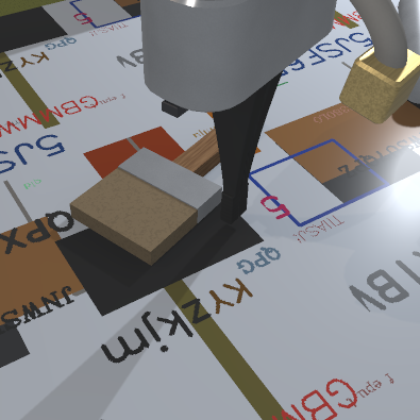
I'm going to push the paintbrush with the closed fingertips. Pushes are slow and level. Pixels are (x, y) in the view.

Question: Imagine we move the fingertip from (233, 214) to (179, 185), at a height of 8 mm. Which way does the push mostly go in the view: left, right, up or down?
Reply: left

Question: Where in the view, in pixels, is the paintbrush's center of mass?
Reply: (170, 183)

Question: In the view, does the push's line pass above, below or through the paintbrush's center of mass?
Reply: Through it

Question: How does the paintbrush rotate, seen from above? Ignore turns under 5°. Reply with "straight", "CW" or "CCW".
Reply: straight
